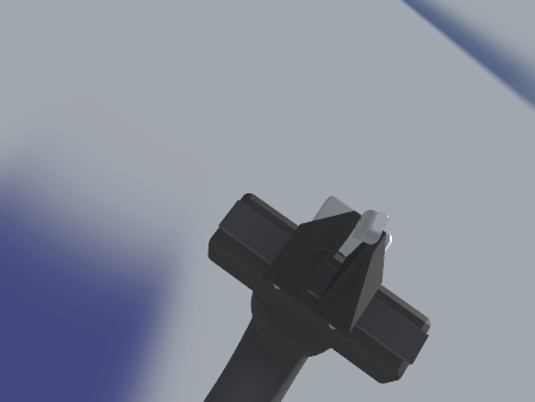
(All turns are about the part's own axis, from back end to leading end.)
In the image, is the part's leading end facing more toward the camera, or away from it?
toward

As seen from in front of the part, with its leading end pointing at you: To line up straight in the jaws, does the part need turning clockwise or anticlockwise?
clockwise

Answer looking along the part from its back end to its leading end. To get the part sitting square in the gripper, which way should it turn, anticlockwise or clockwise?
anticlockwise
